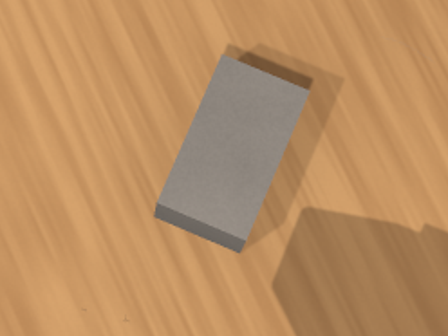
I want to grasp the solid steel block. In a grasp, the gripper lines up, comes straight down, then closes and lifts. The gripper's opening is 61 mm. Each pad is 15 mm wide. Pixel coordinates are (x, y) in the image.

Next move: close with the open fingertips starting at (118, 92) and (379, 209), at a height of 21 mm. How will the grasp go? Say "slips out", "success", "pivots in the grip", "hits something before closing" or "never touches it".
never touches it
